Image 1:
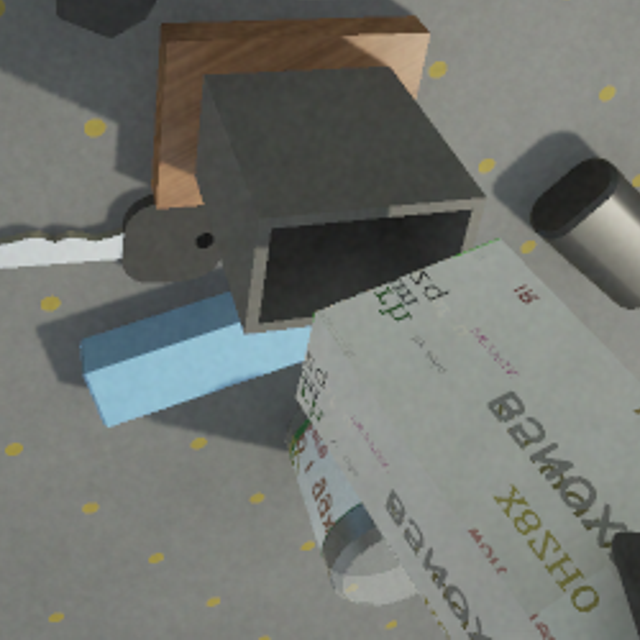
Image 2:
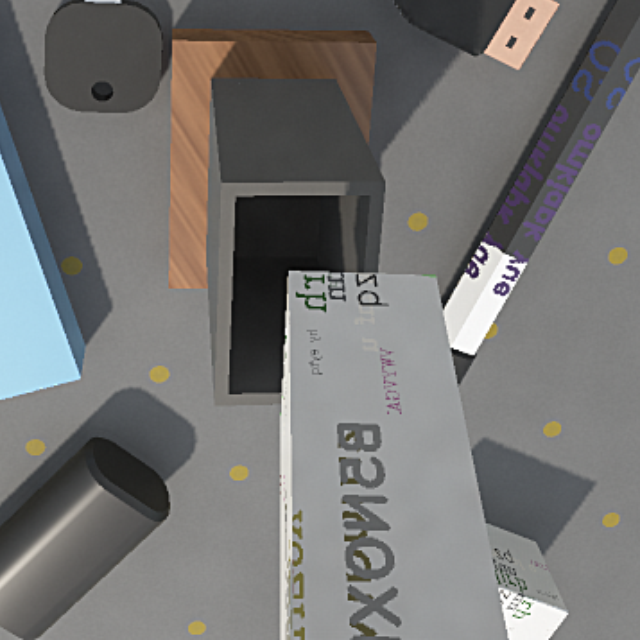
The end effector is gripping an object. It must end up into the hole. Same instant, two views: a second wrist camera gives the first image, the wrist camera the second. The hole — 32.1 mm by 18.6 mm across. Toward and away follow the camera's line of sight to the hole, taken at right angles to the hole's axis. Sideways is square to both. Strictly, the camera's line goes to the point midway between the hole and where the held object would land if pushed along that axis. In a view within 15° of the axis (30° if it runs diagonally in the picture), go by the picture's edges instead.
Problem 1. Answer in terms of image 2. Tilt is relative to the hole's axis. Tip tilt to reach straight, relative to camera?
13° away from the camera.
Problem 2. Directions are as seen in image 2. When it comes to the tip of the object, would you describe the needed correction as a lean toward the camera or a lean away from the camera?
Away
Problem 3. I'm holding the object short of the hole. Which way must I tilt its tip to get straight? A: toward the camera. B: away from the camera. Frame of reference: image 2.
B
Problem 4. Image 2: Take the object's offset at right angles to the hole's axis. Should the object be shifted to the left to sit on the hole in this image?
Yes
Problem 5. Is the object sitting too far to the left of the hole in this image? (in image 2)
No
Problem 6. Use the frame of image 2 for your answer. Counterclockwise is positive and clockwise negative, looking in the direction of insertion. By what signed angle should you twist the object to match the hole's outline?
-2°
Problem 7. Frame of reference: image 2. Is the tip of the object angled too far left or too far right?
Too far right
